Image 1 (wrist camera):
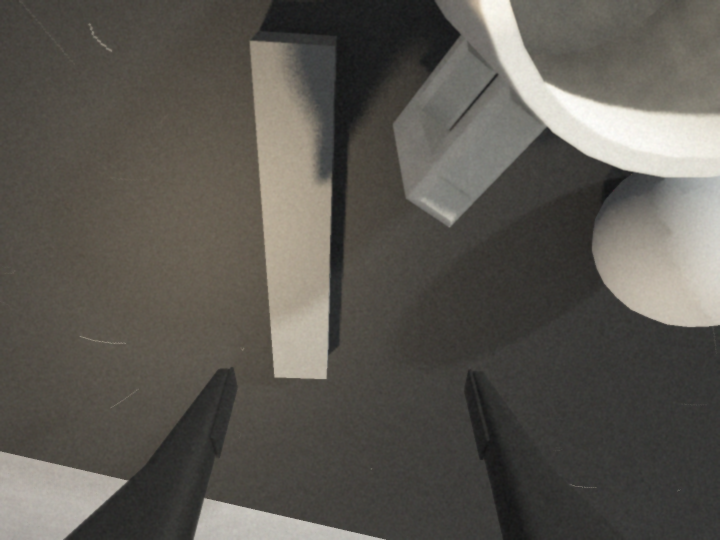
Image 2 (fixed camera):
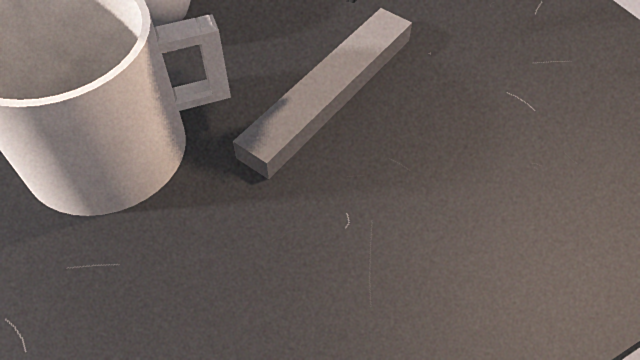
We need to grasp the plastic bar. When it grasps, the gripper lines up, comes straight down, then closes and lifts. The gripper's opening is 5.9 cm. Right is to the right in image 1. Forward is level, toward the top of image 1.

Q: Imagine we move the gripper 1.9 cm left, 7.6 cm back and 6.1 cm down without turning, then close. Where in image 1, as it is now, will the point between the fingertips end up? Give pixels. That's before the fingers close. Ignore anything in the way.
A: [313, 384]

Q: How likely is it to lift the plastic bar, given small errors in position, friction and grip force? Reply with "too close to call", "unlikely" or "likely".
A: unlikely
